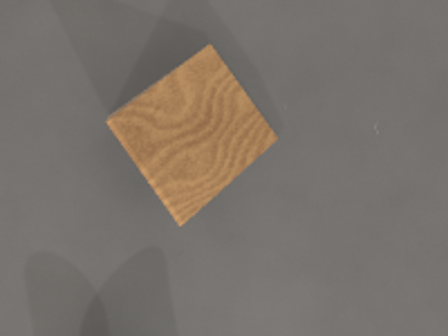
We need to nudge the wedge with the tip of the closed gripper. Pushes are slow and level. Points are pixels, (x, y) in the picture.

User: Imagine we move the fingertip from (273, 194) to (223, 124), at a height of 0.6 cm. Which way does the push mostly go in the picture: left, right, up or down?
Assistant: up

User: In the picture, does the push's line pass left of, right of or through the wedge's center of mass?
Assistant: Right of it

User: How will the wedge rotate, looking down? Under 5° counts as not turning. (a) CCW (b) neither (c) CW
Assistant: a
